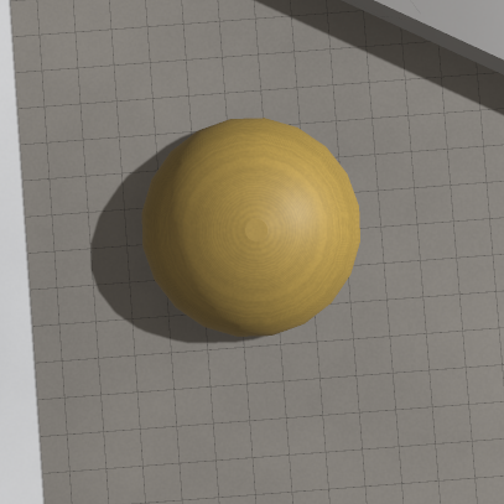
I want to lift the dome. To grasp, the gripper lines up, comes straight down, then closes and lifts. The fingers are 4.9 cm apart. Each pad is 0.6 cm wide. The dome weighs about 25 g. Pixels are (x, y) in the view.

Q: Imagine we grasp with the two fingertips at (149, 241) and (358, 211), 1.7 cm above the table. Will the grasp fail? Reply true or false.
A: true
